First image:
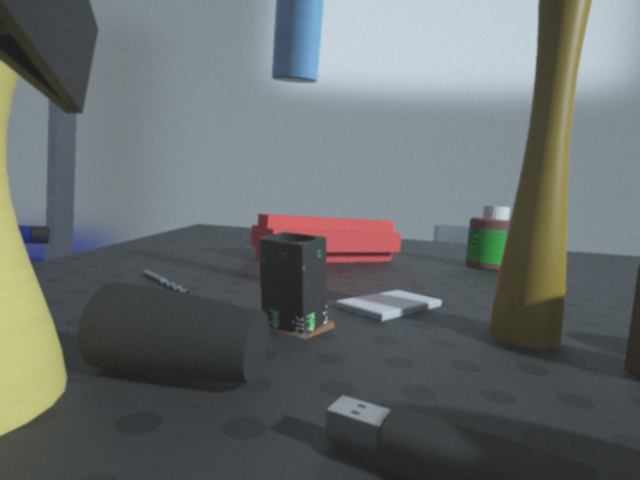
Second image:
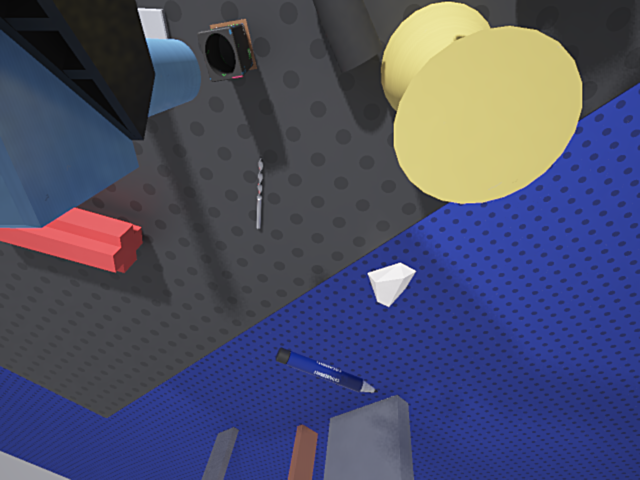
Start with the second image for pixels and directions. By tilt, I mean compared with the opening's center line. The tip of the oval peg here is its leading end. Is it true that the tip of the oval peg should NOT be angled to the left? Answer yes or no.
no
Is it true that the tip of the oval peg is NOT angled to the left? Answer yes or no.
yes
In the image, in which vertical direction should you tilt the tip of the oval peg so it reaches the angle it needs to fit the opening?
Up
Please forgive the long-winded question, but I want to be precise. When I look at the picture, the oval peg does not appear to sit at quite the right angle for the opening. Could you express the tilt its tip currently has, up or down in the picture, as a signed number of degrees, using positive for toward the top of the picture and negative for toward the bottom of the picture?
-5.7°
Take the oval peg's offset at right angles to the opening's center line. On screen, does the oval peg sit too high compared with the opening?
Yes
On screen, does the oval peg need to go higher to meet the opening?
No
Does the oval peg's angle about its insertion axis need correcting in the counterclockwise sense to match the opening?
Yes.
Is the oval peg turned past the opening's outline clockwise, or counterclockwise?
clockwise
